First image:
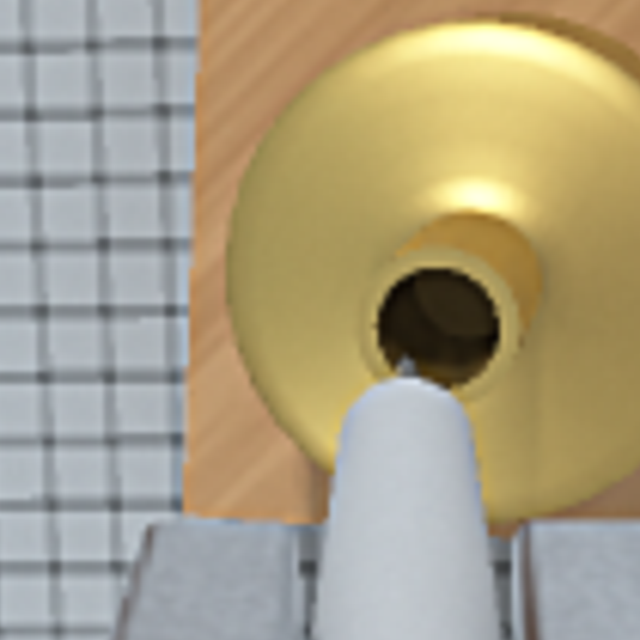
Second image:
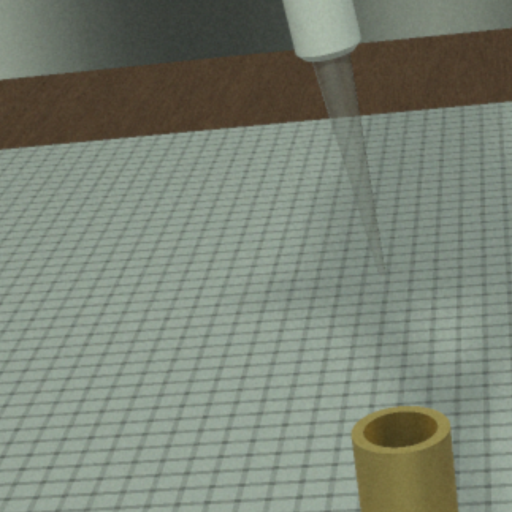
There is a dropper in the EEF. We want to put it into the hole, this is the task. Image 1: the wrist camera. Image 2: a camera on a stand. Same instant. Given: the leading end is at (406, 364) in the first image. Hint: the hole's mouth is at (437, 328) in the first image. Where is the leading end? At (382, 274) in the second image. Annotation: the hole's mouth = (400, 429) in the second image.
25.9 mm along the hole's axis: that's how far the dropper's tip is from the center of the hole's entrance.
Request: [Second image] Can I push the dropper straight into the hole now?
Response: No. Swing the dropper's rear end 6° right, pivoting on its leading end. Then slide it straight in.
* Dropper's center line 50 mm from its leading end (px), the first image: (406, 494)
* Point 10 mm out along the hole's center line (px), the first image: (426, 344)
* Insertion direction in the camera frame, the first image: [0.09, -0.17, 0.98]
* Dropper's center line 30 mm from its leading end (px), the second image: (335, 74)
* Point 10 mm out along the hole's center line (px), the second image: (393, 370)
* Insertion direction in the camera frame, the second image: [0.13, 0.89, 0.44]
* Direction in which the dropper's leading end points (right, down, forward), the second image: [0.24, 0.88, 0.42]
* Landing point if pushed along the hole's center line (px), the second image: (400, 431)
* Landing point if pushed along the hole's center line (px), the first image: (438, 320)
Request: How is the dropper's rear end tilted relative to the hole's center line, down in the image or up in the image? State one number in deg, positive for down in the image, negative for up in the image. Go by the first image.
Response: 0
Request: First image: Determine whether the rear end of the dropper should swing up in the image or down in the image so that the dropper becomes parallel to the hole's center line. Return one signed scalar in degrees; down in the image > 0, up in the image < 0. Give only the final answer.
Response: 0
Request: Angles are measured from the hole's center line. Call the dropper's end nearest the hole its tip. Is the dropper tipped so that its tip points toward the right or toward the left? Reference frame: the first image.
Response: Its tip points toward the left.
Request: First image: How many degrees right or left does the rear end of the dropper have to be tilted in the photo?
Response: 6° left.
